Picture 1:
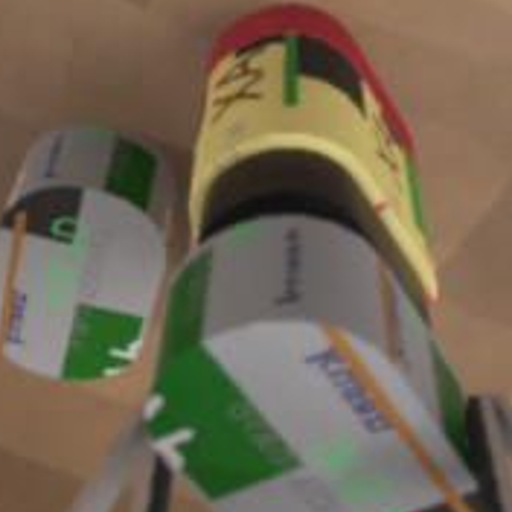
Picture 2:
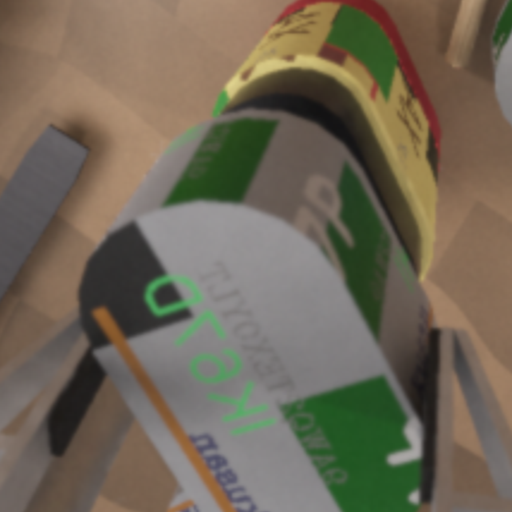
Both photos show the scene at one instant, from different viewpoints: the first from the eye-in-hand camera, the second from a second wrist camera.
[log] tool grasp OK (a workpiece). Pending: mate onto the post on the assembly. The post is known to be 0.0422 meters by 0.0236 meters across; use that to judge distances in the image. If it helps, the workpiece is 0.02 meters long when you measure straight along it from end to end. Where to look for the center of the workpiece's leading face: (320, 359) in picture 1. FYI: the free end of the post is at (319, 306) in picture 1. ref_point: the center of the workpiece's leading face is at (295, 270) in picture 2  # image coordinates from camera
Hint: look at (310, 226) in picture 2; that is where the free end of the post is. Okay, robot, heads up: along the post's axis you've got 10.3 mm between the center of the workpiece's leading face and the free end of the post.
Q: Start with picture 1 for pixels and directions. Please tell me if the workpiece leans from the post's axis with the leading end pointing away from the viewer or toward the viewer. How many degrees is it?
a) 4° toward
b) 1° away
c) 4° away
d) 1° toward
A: c

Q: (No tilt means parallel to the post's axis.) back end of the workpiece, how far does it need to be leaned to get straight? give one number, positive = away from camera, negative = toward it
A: +4°

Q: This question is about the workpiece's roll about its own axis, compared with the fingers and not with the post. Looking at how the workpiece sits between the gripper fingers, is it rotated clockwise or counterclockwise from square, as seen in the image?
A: Counterclockwise

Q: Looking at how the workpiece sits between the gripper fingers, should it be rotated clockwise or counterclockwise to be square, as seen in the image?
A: Clockwise

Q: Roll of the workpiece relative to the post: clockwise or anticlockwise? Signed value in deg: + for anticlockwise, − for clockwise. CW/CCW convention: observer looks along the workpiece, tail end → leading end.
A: 0

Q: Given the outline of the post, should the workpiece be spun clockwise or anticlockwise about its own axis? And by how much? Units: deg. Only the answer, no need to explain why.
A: 0°
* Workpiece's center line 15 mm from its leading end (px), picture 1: (323, 444)
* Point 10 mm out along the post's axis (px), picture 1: (320, 357)
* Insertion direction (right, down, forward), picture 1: [0.00, -0.64, 0.77]
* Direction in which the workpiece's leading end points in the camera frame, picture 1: [0.01, -0.58, 0.81]
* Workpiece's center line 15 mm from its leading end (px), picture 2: (268, 358)
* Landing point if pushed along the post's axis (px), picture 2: (310, 226)
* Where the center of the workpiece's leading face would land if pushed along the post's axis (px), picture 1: (319, 306)

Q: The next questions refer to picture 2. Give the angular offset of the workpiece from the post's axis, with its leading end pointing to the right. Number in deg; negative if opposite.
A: -1
